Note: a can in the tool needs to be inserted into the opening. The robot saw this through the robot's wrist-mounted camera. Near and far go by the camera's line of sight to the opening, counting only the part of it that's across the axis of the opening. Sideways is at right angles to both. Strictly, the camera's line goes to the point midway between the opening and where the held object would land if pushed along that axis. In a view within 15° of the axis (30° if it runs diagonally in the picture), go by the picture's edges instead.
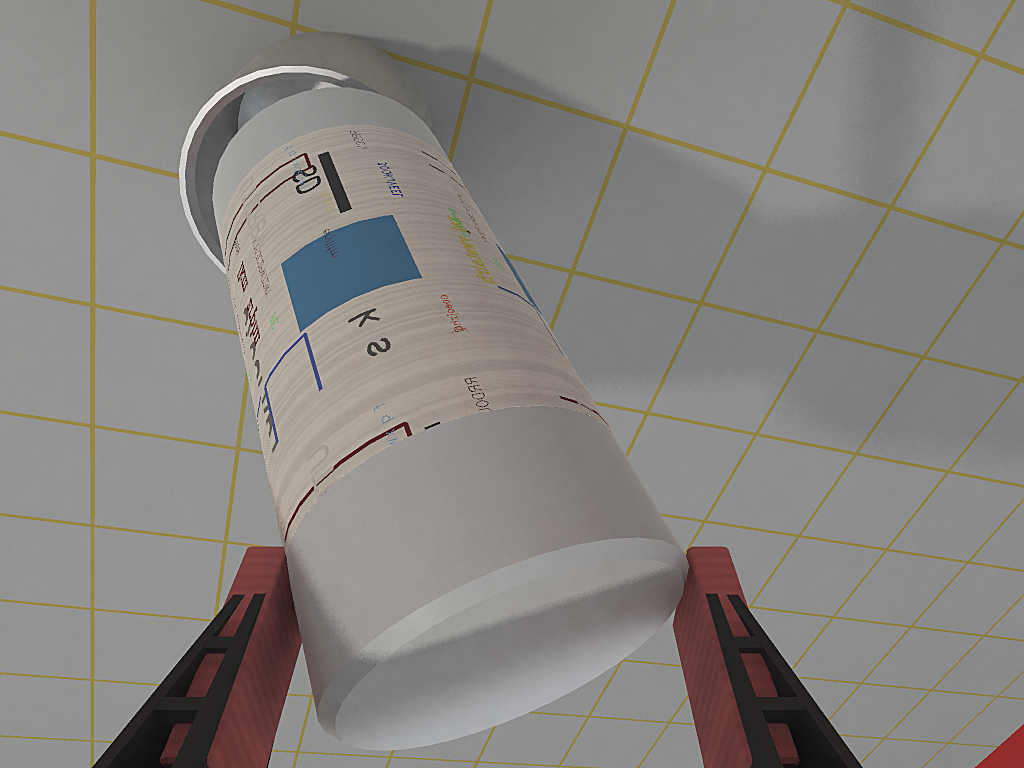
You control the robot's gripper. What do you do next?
Tilt the can's back end 20.2° left and 8.2° towards the camera, pivoting on its leading end. Move the can 5.3 mm left and 8.2 mm away from the camera. Then push it straight in.
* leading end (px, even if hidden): (336, 196)
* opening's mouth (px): (313, 201)
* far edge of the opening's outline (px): (284, 296)
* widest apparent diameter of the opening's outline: 241 px
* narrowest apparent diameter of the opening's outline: 212 px
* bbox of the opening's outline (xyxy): [193, 81, 426, 301]
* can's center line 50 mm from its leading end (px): (385, 323)
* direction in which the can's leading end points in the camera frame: [-0.37, -0.71, 0.60]
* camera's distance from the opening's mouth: 21.4 cm
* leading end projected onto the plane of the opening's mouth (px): (340, 181)
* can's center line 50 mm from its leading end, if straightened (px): (314, 278)
